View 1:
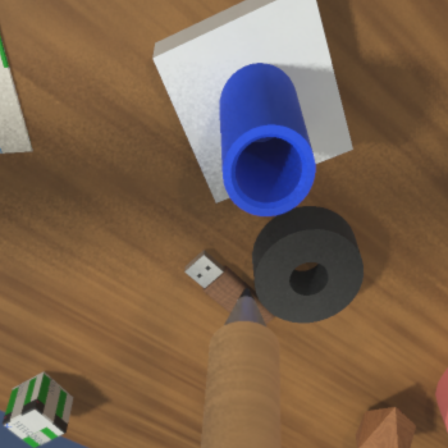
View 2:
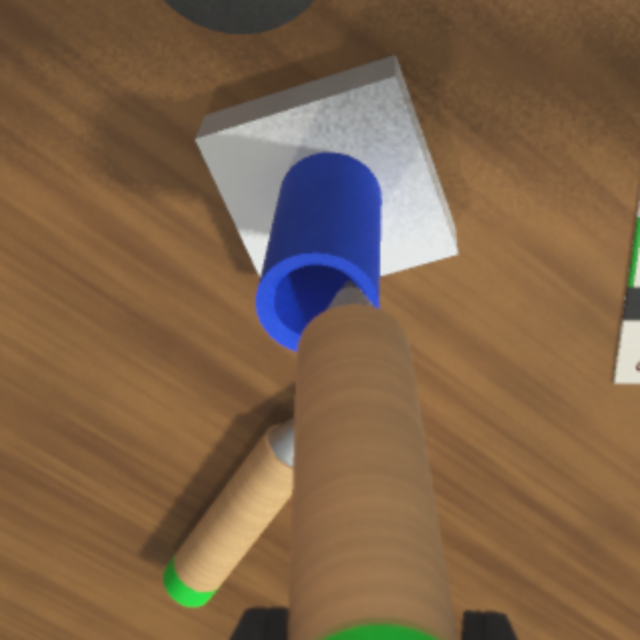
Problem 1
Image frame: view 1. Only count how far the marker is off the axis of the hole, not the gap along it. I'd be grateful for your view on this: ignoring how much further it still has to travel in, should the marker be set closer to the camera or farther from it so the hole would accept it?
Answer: closer
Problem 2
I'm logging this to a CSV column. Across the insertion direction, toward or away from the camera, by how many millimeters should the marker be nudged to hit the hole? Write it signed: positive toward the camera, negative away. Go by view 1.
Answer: 21.0
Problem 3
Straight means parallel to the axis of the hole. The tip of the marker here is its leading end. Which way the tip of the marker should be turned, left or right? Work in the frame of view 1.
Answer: It should be turned to the left.
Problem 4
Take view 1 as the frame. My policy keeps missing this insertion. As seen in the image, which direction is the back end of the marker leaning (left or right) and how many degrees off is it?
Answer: Left, 4.6 degrees
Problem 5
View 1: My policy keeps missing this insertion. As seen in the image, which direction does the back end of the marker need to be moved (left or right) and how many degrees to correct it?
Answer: Right, 4.6 degrees
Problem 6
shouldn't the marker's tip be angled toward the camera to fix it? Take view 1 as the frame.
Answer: no
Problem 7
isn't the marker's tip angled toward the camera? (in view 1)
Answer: yes
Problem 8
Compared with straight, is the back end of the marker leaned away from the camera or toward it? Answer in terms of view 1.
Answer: Away from the camera
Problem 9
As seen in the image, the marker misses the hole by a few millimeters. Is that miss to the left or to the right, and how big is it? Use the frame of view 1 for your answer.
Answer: To the left, 10.2 mm
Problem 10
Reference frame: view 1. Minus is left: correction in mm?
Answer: 10.2 mm
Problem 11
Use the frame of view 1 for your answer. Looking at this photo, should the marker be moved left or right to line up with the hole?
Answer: It should be moved right.
